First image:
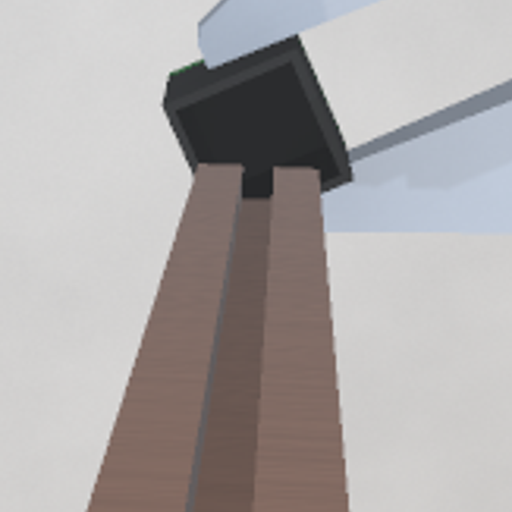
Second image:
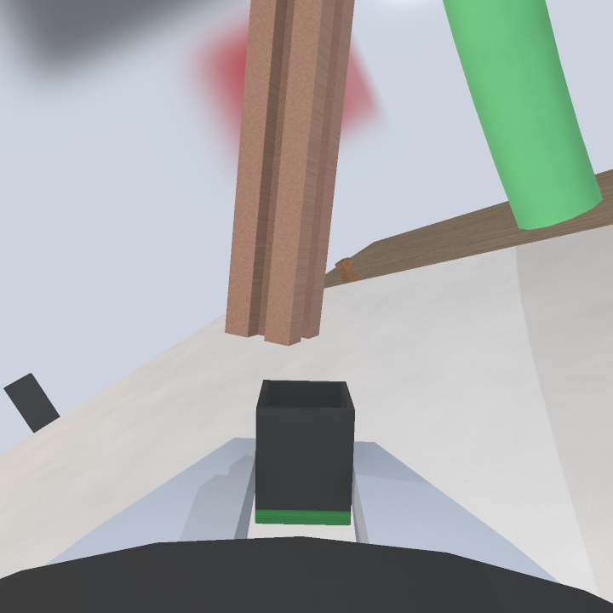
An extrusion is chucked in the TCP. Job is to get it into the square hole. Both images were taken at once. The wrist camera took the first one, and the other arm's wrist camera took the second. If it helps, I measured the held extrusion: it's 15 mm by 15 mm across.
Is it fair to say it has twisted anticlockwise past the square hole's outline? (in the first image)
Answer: No
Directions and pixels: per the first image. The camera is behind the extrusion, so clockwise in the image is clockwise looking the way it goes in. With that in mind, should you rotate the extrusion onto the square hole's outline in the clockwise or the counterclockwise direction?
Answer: Rotate it in the counterclockwise direction.
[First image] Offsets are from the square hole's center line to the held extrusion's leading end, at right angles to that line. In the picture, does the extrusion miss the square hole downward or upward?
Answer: It misses downward in the picture.
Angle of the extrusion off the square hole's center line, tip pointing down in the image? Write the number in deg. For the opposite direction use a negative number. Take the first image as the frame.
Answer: 4
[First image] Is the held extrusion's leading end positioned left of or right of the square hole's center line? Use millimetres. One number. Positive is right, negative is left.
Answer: -0.3
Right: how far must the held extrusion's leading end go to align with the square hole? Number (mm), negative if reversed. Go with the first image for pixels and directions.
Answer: 0.3
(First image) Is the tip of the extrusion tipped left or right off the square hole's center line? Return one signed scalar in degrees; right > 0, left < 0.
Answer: 1
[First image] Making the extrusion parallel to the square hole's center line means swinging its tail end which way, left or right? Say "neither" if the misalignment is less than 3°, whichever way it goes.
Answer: neither
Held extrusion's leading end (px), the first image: (256, 225)
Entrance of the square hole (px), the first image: (258, 143)
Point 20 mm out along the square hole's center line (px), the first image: (259, 179)
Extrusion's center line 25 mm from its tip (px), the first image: (251, 268)
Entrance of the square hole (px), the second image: (305, 393)
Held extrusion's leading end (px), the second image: (273, 334)
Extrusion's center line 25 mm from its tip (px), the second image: (284, 217)
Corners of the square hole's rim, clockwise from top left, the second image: (268, 381), (340, 383), (347, 407), (263, 406)
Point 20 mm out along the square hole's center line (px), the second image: (307, 300)
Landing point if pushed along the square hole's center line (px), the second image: (272, 388)
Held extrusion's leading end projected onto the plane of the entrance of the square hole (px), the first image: (255, 201)
